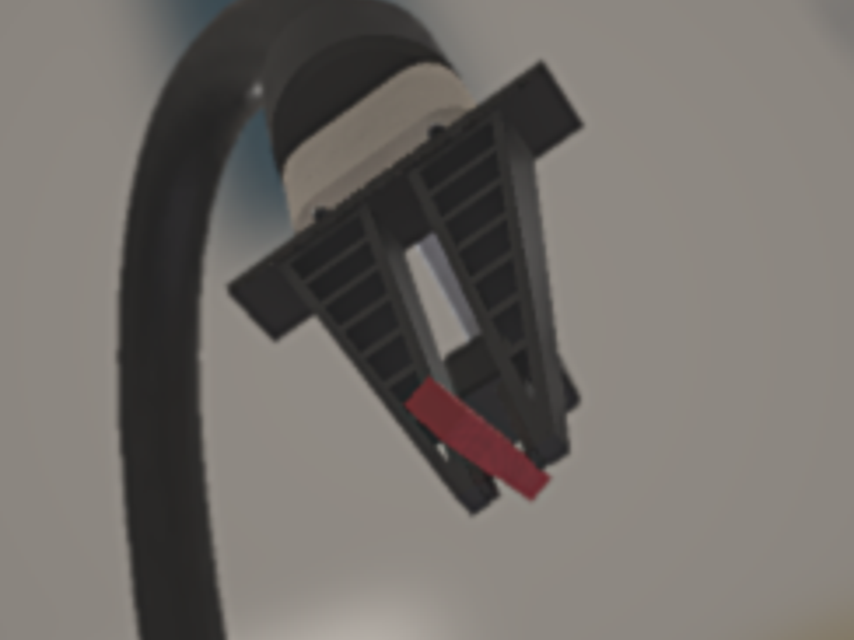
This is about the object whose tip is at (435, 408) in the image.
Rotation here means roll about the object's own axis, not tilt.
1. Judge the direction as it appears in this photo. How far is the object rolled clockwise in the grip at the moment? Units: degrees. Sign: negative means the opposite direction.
-17.3

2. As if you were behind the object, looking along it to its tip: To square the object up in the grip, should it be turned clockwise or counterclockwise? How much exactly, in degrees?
counterclockwise, 17.3 degrees

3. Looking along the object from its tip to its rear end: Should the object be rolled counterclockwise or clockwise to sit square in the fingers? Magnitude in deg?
clockwise, 17.3 degrees

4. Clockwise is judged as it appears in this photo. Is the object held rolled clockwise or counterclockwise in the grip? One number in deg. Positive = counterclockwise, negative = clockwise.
17.3
